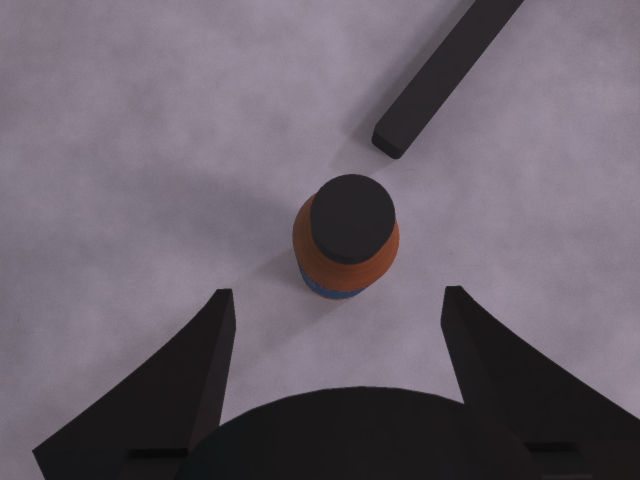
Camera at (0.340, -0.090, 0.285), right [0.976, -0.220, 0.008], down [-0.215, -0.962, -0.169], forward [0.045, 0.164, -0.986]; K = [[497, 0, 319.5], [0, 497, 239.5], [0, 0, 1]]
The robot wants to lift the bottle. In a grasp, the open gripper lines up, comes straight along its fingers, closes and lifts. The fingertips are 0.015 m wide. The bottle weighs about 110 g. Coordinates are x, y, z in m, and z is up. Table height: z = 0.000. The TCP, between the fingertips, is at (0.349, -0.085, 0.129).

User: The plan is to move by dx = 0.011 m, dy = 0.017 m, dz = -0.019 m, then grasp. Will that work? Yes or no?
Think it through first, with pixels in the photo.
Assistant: Open fingertips: (264, 254) and (447, 252)
Their height above the table: 0.110 m
Way in: clear.
The fingers overlap it by 0.014 m from their tips.
Width at the pads: 0.025 m
Once gripped, the pads press on it about 25° from head-on.
Weight: about 110 g
Center of mass: (341, 248)
The pads can hold that.
Answer: Yes
